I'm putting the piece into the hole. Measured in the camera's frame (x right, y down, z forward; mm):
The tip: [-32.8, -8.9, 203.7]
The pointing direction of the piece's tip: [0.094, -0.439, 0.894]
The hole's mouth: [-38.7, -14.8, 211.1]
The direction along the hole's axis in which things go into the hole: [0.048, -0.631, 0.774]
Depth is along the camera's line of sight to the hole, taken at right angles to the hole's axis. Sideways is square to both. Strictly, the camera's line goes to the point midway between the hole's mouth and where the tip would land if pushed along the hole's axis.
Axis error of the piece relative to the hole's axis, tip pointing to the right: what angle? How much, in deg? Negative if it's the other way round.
7
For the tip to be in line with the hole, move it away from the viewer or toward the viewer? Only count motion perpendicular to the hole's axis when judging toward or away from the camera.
away
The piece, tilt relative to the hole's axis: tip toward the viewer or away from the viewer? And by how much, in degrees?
11° away
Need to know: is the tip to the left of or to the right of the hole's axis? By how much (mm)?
6 mm right
